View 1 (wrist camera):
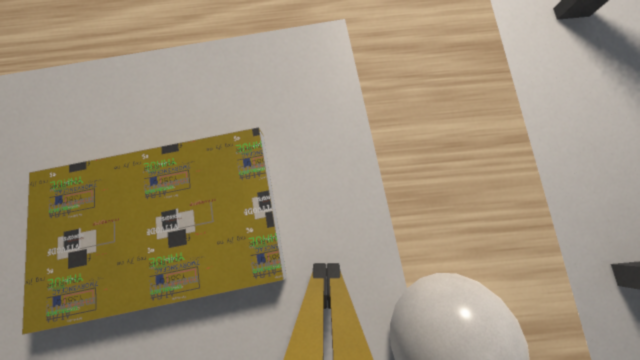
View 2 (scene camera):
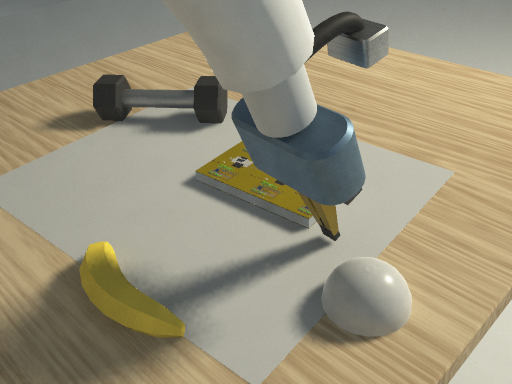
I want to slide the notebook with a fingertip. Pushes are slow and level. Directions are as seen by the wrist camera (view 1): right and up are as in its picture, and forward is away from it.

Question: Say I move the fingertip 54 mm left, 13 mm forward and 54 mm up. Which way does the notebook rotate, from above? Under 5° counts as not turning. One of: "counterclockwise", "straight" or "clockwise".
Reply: counterclockwise

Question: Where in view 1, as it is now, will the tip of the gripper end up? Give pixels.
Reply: (242, 178)

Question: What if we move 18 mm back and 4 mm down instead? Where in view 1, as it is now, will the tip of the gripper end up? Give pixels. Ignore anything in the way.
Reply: (327, 287)
